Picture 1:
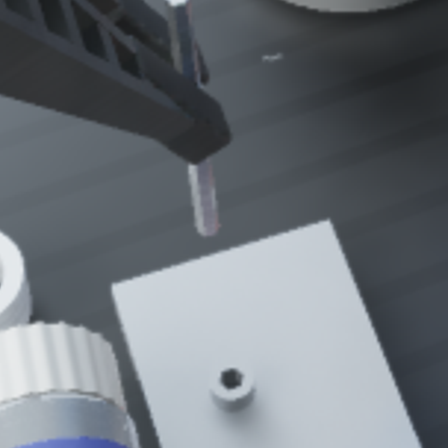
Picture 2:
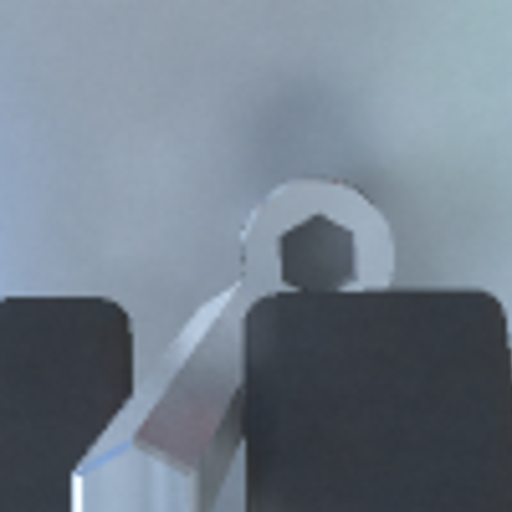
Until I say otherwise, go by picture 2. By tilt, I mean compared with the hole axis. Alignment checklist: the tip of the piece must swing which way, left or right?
left
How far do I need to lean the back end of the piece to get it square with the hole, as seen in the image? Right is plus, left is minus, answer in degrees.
4°
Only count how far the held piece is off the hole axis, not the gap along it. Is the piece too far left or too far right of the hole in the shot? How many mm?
Left, 4.4 mm
